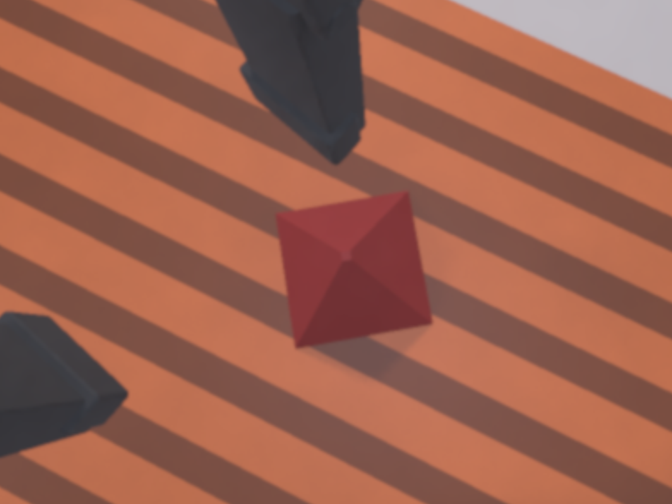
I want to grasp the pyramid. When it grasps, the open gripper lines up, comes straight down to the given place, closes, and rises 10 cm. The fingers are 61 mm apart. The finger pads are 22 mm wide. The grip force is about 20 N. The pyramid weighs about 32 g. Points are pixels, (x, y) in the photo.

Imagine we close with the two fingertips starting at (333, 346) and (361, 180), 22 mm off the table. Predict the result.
It slips out of the fingers as they lift.
